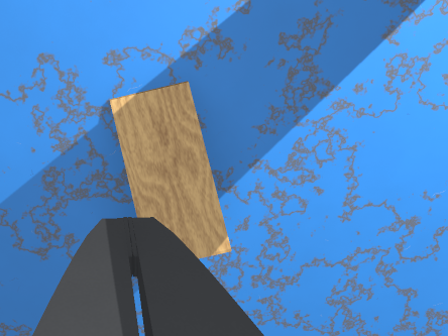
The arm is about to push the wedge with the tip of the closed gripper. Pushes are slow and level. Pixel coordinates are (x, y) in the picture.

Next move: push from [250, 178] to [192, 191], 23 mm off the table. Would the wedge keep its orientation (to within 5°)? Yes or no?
Yes
